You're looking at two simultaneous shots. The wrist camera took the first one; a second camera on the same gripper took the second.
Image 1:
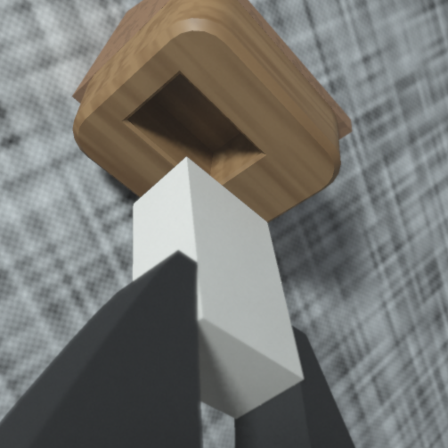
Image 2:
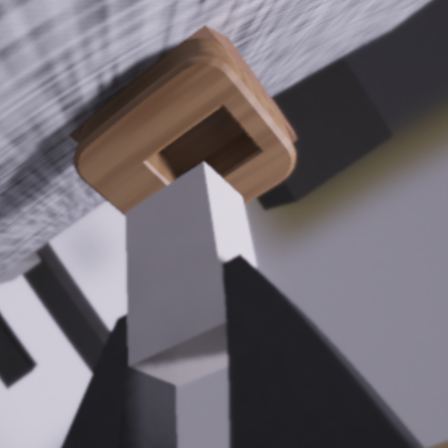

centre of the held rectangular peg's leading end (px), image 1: (202, 213)
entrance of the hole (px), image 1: (195, 138)
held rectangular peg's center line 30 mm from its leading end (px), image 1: (216, 331)
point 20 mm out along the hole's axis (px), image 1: (184, 203)
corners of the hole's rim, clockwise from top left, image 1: (126, 121), (179, 75), (261, 154), (208, 191)
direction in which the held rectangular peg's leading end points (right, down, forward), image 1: [-0.11, -0.72, 0.69]
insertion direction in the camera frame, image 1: [0.06, -0.76, 0.64]
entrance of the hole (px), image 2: (203, 156)
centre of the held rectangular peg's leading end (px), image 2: (183, 204)
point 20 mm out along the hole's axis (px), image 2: (208, 202)
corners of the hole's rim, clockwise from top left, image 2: (146, 162), (222, 107), (259, 151), (186, 200)
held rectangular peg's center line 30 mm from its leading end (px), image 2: (196, 318)
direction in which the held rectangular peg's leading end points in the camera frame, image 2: [-0.11, -0.82, 0.56]
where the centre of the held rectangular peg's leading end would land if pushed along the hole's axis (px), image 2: (182, 165)
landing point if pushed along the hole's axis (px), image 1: (209, 159)
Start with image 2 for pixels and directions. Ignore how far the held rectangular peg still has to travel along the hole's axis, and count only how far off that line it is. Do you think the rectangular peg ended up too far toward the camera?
No
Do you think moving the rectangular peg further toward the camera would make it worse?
No
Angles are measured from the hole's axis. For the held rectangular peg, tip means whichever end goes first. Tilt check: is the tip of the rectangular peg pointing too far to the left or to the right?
left
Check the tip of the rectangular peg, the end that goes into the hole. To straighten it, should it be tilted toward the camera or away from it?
Away from it
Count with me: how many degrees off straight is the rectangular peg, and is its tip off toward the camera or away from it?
10 degrees, toward the camera.
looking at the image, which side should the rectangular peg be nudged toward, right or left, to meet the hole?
right
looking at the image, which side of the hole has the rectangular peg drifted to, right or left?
left
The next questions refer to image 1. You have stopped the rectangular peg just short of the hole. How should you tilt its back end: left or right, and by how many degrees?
Left, 9°
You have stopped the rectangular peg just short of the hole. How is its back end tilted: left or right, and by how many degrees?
Right, 9°
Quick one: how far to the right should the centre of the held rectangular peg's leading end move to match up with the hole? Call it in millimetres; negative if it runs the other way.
-3.7
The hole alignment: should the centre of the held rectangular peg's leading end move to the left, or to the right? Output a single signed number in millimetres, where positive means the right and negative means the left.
-3.7
